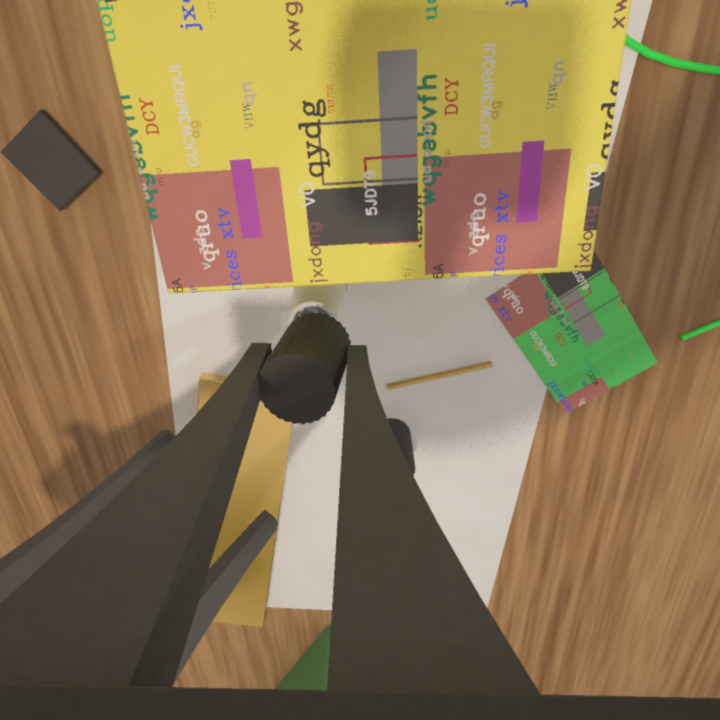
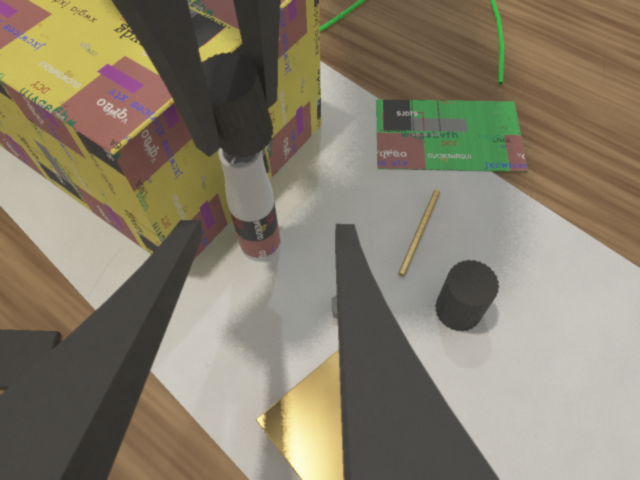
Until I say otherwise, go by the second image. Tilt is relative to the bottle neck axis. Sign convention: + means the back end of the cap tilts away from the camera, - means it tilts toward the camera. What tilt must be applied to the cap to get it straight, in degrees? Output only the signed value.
+4

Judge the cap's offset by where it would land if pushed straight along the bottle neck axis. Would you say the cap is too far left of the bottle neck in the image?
No

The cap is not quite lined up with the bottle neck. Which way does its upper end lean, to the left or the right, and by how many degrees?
To the left, 6°

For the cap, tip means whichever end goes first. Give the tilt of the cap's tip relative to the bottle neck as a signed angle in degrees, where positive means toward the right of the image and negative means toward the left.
+6°

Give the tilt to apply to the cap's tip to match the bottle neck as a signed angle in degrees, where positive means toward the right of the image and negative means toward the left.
-6°
